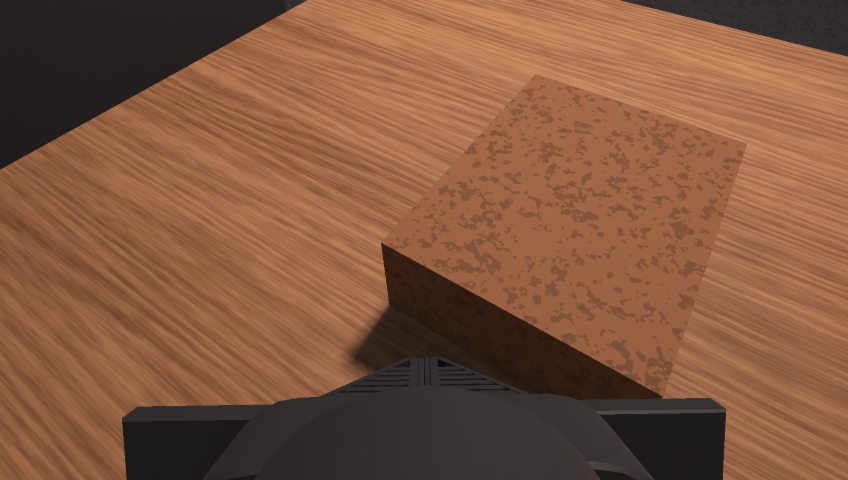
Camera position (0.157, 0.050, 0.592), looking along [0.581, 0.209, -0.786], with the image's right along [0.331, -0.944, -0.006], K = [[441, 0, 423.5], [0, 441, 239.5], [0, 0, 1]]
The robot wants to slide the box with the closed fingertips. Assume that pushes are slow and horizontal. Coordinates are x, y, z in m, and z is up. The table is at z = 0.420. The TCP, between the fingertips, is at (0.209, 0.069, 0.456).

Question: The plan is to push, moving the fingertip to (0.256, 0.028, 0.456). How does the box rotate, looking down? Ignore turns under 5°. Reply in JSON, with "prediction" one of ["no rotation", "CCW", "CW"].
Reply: {"prediction": "CCW"}

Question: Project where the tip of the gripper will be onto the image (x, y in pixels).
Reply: (573, 284)

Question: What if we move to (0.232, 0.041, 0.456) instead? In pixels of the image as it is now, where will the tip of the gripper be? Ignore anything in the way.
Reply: (525, 330)
